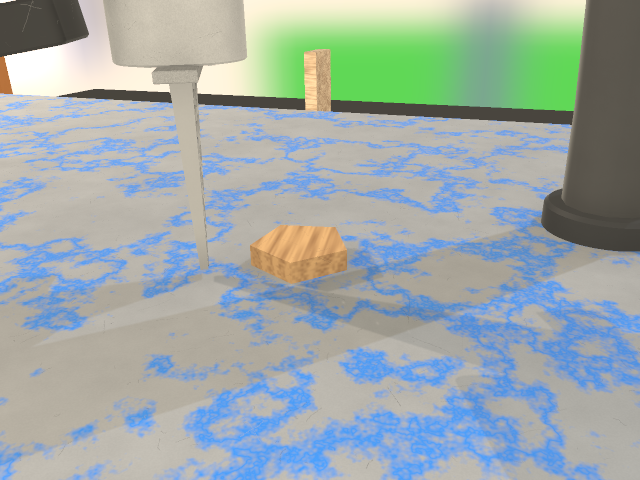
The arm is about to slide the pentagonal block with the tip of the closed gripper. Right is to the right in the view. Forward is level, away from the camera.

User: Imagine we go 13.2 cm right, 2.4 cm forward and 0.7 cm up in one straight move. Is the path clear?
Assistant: No.
